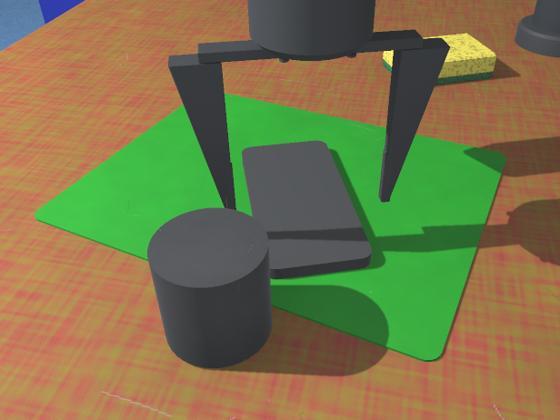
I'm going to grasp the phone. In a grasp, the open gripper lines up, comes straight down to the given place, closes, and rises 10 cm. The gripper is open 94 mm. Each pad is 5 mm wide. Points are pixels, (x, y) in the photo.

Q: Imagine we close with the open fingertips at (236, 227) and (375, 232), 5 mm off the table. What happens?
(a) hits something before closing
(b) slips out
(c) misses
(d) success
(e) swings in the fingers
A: d
